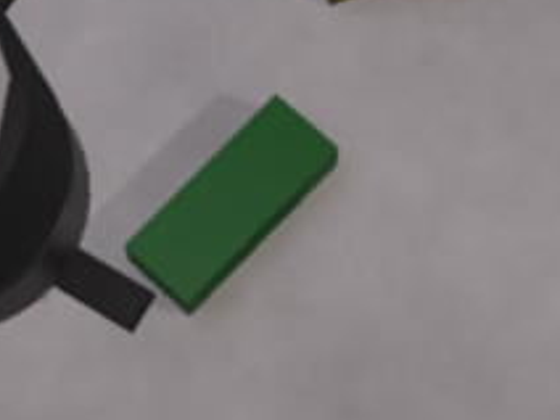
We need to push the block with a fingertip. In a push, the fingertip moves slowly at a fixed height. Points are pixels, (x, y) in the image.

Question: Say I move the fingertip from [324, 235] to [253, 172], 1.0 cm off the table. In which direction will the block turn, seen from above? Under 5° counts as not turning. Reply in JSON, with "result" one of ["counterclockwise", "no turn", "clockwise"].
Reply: {"result": "counterclockwise"}
